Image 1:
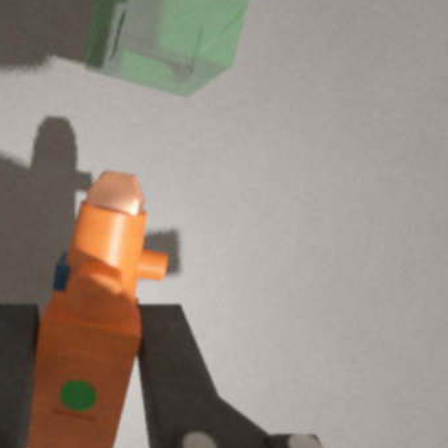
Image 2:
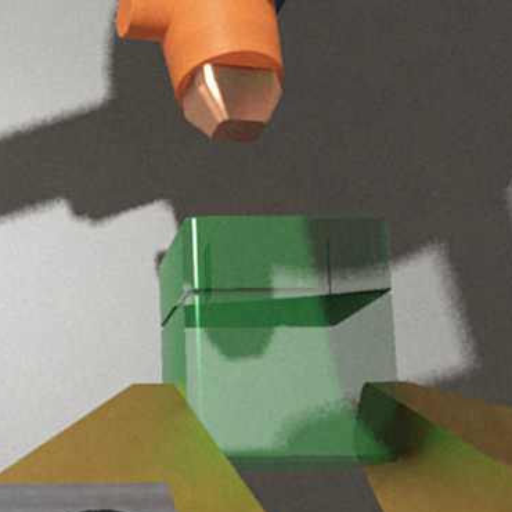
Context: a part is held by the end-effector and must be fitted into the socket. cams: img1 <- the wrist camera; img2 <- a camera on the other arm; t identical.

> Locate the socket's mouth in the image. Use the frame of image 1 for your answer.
[149, 68]

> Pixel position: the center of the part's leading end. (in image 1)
[120, 173]

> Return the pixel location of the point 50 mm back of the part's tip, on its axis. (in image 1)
[78, 391]

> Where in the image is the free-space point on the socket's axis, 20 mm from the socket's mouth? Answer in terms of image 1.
[121, 194]

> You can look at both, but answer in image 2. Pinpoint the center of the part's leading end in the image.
[238, 131]

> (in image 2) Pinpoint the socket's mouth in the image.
[263, 242]

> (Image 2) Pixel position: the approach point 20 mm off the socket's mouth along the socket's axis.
[255, 66]

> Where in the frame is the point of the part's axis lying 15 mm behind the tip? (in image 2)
[217, 29]

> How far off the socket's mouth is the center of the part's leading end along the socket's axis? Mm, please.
16 mm

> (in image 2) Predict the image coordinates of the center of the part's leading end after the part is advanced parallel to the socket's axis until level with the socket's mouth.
[243, 262]

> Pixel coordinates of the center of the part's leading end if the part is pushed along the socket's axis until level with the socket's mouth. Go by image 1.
[140, 82]

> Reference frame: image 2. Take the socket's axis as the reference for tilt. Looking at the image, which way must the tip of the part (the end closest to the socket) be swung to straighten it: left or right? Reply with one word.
left

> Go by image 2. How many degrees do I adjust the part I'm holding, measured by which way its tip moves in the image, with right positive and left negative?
-7°

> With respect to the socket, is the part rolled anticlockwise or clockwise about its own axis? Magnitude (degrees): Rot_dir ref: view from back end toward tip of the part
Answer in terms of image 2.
anticlockwise, 12 degrees

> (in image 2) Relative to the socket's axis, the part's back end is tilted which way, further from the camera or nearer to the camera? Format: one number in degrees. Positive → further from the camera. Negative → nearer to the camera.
10

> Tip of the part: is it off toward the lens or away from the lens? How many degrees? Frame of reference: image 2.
Toward the lens, 10°

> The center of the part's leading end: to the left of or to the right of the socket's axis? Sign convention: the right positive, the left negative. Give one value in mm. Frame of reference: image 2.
-2

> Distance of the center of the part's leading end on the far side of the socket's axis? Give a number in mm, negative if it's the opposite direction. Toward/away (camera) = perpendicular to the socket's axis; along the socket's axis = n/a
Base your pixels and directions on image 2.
6

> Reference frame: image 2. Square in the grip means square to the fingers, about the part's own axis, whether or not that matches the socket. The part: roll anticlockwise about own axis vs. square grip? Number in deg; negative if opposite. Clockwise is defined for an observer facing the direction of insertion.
6
